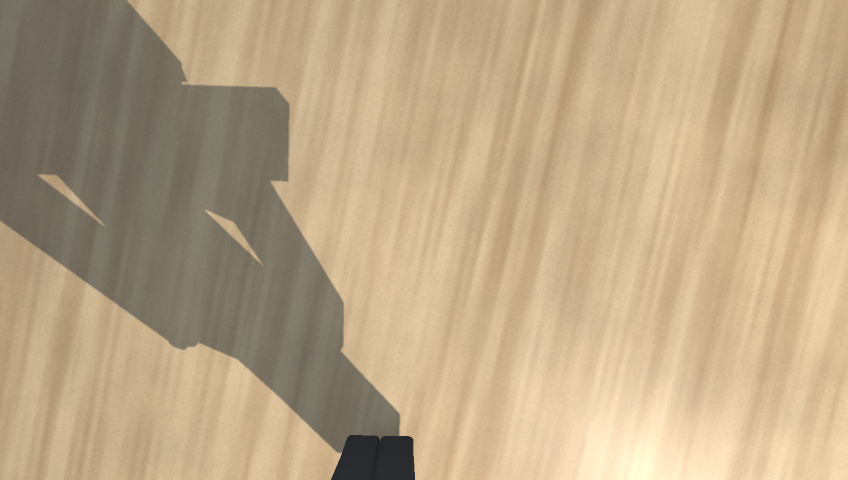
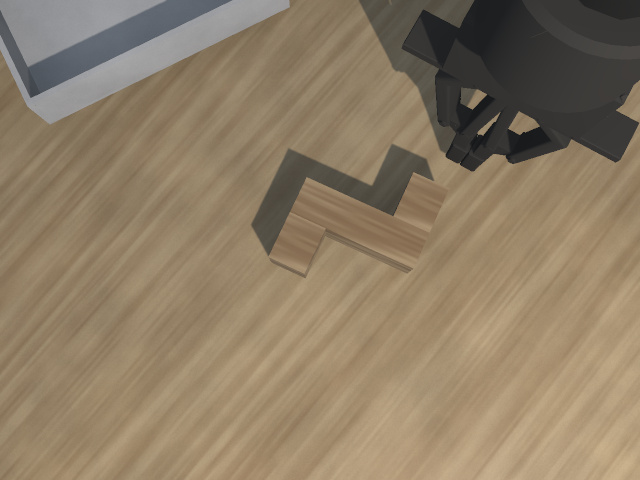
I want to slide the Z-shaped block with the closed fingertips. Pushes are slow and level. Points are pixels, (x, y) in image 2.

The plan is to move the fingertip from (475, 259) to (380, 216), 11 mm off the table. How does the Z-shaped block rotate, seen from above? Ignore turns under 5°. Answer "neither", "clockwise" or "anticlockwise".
anticlockwise
